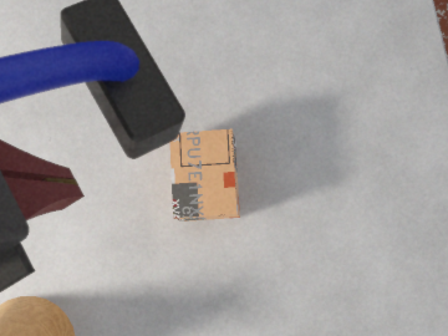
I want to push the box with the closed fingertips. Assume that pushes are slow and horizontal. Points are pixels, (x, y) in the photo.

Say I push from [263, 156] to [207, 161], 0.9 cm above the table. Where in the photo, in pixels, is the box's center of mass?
[205, 176]

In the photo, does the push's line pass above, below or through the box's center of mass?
Above it

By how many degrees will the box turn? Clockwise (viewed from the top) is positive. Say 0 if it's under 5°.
-35
